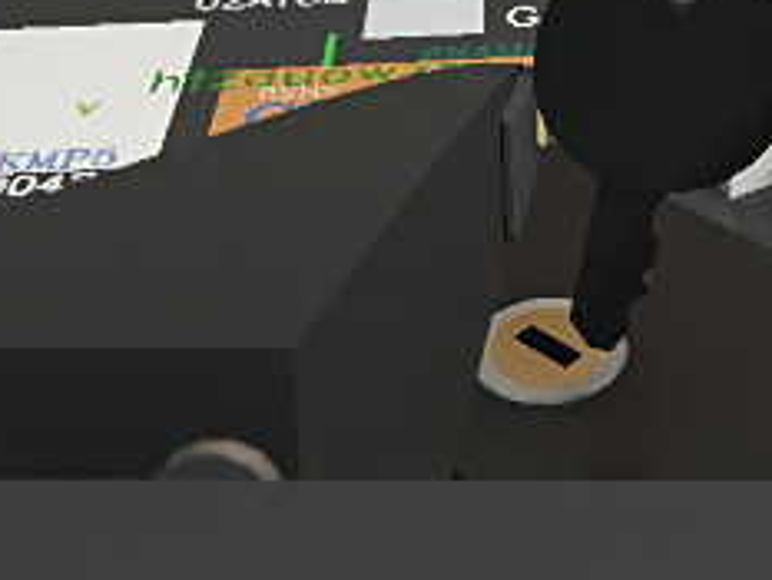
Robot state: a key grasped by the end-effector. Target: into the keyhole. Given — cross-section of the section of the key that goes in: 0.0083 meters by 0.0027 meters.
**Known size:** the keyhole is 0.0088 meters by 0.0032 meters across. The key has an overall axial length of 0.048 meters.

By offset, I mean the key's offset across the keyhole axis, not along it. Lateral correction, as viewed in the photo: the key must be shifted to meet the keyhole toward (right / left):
Left

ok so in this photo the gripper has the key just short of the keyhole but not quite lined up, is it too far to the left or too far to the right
too far to the right

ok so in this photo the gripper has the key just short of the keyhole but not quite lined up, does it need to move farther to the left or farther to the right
farther to the left

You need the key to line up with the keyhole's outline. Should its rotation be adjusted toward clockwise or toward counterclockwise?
It should be adjusted toward clockwise.

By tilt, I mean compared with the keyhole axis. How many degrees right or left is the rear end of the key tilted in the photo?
13° right.

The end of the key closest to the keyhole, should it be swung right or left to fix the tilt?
It should be swung right.

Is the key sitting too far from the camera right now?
No

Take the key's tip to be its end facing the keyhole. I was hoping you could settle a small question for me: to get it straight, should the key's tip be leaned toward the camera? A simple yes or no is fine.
No
